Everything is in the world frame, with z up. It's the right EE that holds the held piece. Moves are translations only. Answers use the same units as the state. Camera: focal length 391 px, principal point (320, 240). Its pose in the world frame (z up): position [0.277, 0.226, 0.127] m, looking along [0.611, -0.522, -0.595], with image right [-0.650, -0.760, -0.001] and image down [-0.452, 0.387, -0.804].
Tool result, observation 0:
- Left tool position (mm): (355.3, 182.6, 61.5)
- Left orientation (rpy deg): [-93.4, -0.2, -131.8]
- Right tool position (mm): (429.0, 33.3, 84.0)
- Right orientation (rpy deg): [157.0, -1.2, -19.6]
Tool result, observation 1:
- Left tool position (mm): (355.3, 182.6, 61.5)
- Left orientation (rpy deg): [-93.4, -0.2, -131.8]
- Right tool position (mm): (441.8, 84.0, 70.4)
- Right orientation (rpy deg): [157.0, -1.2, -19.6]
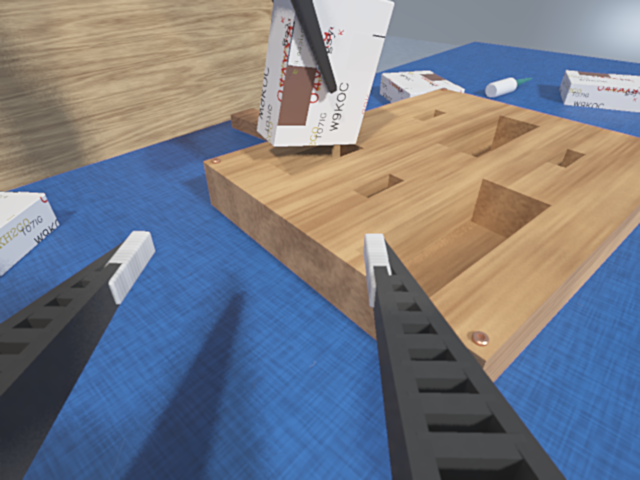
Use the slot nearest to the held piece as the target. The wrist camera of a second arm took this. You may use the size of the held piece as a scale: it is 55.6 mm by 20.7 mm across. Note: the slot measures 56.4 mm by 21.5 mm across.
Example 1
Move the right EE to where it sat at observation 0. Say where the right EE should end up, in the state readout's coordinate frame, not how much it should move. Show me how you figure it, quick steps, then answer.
Now at (441.8, 84.0, 70.4)
Move by (-12.8, -50.7, 13.6)
x: 441.8 - 12.8 = 429.0
y: 84.0 - 50.7 = 33.3
z: 70.4 + 13.6 = 84.0
So: (429.0, 33.3, 84.0)

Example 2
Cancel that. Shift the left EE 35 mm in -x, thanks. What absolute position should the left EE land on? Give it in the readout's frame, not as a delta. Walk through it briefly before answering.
Now at (355.3, 182.6, 61.5)
Move by (-35.0, 0.0, 0.0)
x: 355.3 - 35.0 = 320.3
y: 182.6 + 0.0 = 182.6
z: 61.5 + 0.0 = 61.5
So: (320.3, 182.6, 61.5)
